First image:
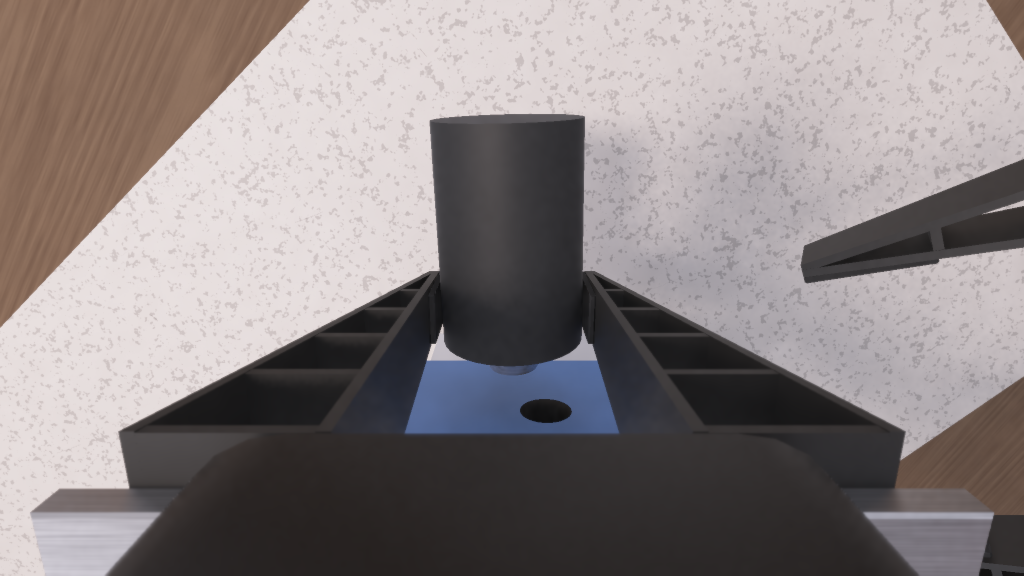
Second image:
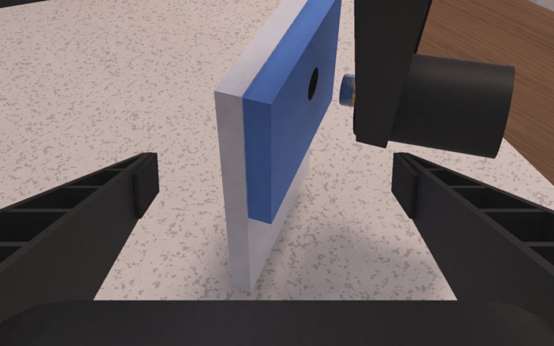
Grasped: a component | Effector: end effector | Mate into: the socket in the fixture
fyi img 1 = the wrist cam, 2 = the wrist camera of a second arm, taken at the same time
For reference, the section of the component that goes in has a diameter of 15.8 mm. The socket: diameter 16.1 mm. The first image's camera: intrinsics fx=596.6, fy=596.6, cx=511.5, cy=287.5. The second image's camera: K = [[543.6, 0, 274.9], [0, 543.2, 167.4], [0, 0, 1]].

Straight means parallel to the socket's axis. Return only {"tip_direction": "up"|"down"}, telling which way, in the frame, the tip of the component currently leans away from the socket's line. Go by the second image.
{"tip_direction": "down"}
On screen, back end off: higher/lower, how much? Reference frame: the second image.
Higher, 3.7°
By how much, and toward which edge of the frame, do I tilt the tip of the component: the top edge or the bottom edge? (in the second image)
3.7° toward the top edge
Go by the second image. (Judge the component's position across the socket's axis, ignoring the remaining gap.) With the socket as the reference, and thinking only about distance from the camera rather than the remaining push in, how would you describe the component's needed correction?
Closer to the camera
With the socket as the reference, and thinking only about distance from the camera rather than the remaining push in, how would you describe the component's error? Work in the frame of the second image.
Further from the camera than the target
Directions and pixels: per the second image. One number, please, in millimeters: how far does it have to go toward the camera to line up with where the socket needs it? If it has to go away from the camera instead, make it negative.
+12.0 mm
